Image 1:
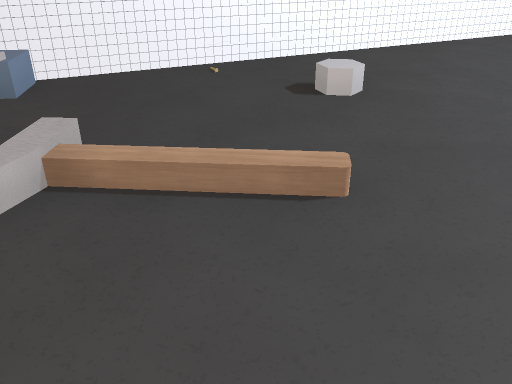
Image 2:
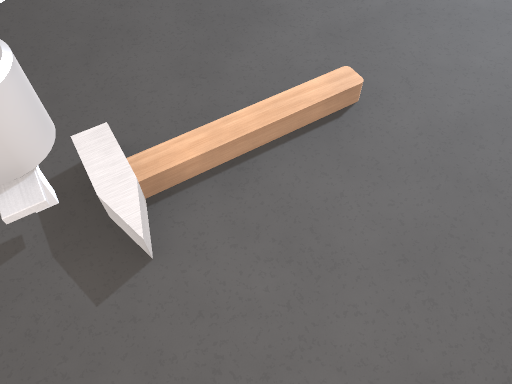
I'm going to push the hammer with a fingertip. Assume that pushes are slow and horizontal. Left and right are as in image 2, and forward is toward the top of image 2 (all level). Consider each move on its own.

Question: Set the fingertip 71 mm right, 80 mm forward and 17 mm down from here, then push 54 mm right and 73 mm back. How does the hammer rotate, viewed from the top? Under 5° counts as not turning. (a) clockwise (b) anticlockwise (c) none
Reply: a

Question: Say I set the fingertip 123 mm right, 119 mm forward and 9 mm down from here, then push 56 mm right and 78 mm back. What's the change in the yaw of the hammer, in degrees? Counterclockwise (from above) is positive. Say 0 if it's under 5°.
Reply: -32

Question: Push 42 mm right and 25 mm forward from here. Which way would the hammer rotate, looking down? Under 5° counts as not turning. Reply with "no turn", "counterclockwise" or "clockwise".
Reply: no turn

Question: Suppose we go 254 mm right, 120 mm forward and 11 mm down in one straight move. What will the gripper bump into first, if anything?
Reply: The hammer

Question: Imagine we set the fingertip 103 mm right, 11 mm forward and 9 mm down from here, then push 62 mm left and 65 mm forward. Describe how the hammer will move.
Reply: It slides, and turns counterclockwise by about 60° (seen from above).

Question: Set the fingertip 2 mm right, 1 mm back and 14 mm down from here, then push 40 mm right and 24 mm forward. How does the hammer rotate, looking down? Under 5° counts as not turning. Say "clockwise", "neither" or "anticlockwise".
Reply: neither

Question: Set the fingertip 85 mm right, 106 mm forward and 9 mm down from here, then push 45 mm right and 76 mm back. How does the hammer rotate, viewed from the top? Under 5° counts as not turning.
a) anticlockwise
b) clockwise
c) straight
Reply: b

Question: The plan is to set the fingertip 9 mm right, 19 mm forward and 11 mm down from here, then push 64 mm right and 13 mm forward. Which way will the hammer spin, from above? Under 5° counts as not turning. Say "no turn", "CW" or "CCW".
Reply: no turn

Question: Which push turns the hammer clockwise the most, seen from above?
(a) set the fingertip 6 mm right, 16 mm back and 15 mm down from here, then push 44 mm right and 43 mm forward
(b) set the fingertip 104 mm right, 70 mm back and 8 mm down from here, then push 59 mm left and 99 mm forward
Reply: (b)
